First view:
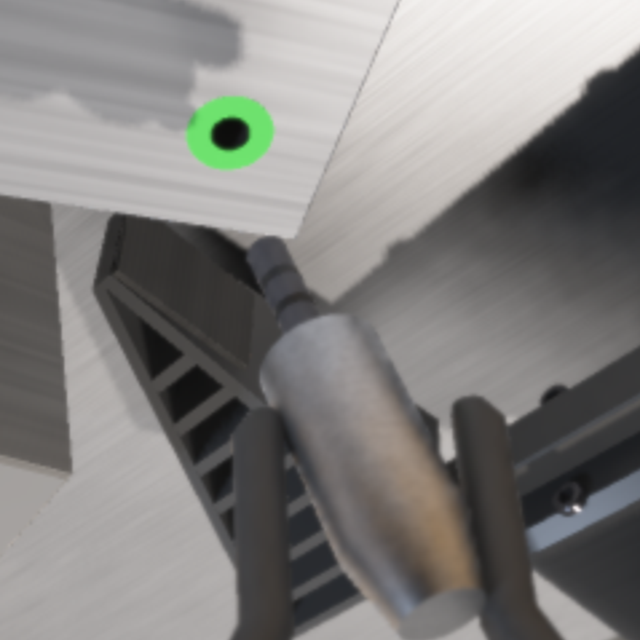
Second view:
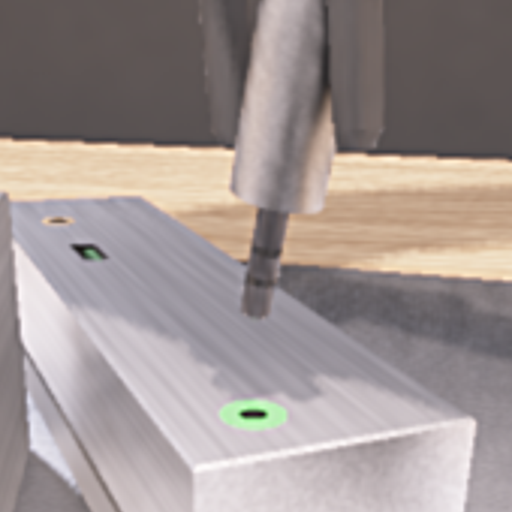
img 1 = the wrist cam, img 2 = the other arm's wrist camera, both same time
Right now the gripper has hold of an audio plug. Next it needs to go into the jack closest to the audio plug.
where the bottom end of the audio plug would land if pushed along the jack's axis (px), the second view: (251, 420)
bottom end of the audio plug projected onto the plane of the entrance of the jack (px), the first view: (243, 145)
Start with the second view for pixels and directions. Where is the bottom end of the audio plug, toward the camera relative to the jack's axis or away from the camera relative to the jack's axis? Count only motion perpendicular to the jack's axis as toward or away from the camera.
toward
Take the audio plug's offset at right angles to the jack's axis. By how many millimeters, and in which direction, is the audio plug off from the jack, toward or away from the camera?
1.8 mm toward the camera
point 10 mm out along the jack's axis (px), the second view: (255, 336)
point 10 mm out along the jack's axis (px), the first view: (245, 211)
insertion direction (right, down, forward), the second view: [-0.05, 0.91, 0.42]
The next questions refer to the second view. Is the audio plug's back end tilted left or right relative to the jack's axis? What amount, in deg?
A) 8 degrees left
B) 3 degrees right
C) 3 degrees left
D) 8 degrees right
D
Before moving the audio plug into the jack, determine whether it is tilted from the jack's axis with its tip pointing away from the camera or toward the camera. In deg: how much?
away, 6 degrees
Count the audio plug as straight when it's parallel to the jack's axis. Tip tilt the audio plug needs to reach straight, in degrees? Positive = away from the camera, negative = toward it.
-6°
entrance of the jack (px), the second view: (253, 414)
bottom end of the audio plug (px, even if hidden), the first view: (264, 247)
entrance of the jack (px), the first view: (230, 133)
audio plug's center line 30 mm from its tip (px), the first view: (395, 517)
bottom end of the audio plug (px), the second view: (253, 315)
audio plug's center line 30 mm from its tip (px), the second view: (306, 36)
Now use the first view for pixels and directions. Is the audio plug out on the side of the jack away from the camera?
Yes
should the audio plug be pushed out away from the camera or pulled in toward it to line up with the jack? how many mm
pulled in toward the camera, 1.6 mm
